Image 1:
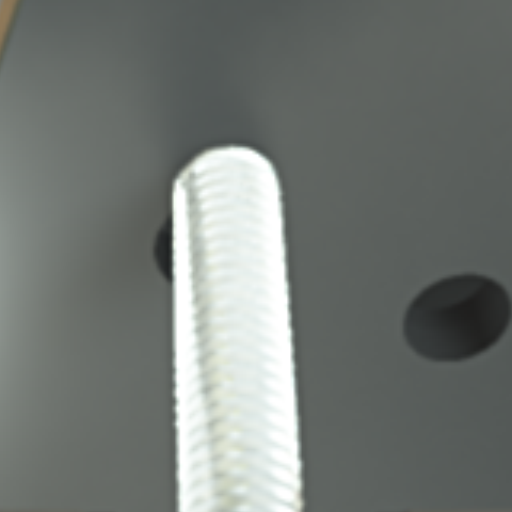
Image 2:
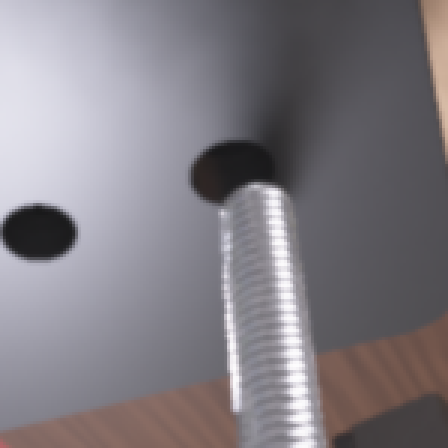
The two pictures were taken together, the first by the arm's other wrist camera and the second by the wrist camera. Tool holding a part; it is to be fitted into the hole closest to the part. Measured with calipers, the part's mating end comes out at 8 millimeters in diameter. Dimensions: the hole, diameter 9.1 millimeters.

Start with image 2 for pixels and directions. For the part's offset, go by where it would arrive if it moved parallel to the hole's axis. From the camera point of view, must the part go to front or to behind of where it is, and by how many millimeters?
To front, 5.4 mm
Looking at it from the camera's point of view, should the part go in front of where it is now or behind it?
front
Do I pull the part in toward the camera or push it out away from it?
Pull it in toward the camera, 5.4 mm.
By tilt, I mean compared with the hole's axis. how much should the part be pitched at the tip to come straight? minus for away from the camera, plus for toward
+6°
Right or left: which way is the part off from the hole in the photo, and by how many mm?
Right, 2.2 mm
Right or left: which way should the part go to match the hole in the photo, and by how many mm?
Left, 2.2 mm
